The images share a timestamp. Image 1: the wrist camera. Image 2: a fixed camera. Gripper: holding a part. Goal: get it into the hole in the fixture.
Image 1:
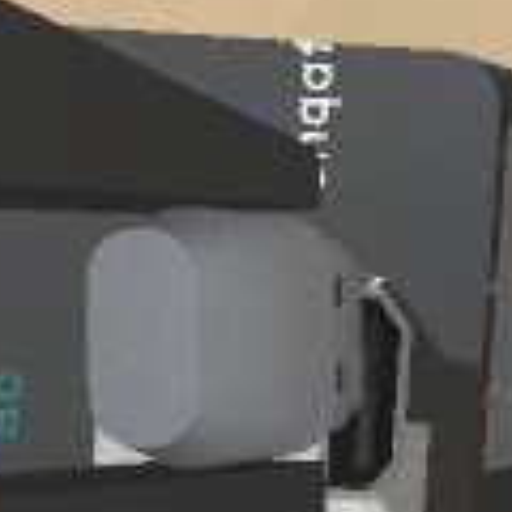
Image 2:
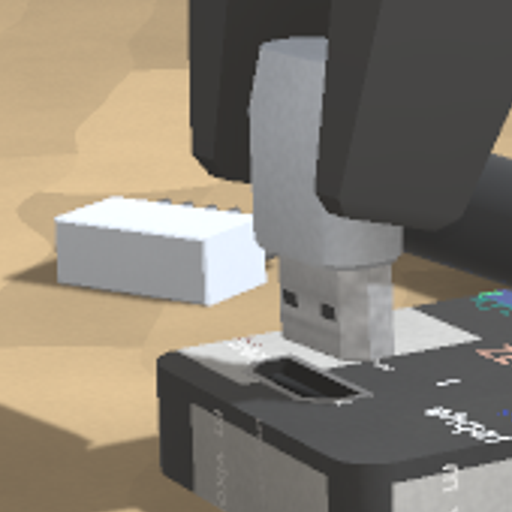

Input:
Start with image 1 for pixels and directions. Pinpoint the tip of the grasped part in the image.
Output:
x=333, y=334
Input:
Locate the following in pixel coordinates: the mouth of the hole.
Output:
x=364, y=394
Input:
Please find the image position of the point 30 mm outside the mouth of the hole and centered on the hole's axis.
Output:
x=168, y=410
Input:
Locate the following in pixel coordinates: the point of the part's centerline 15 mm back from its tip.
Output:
x=239, y=336
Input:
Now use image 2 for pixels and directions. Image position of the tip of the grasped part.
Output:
x=330, y=345
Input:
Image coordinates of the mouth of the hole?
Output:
x=300, y=380
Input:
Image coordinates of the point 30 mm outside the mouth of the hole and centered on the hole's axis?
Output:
x=289, y=66
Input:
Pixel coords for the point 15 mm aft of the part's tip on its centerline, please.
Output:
x=325, y=187
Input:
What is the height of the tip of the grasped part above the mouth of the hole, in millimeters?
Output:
4.2 mm
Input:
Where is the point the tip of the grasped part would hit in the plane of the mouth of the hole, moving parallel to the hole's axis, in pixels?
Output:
x=332, y=390
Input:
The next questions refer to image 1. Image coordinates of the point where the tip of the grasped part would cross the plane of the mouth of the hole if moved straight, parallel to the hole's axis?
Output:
x=357, y=334
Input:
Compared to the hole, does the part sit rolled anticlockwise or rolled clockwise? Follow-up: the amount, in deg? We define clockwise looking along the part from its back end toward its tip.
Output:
Anticlockwise, 5°
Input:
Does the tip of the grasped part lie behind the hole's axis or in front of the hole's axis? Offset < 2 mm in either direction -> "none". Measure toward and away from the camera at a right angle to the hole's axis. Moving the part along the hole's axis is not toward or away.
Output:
none
